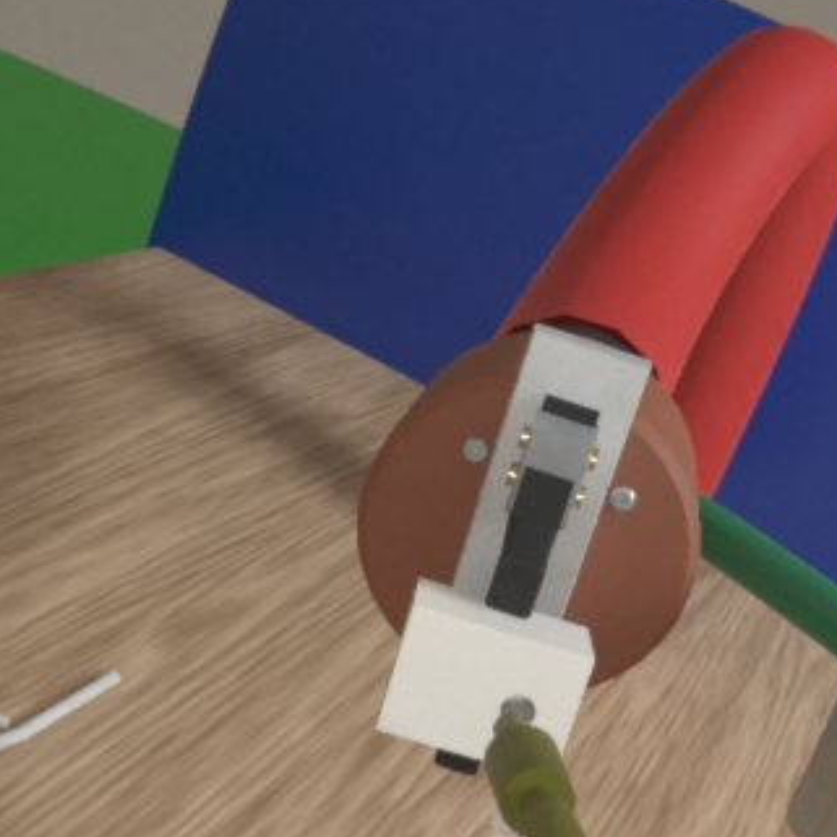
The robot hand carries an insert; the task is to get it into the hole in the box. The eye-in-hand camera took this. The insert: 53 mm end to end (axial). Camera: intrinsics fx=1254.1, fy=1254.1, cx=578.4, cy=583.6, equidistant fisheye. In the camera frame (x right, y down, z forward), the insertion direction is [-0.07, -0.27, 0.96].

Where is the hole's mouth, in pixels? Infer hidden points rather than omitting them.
(517, 711)

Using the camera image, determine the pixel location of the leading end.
(509, 727)

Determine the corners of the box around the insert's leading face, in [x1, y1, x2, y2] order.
[492, 711, 526, 743]

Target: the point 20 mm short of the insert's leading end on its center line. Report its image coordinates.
(530, 784)

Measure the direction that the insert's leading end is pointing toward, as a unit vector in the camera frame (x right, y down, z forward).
[-0.19, -0.28, 0.94]

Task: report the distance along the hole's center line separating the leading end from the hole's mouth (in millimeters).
7

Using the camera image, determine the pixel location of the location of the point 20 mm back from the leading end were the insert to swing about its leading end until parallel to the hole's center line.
(511, 782)

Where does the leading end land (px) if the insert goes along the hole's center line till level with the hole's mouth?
(508, 709)

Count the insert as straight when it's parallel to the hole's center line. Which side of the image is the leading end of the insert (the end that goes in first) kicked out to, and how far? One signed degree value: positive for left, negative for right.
7.5°

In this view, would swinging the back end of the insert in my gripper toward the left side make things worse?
No

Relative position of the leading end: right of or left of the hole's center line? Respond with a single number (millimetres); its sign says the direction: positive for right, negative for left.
-1

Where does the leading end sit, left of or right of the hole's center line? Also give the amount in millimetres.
1 mm left

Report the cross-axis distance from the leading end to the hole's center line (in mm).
1
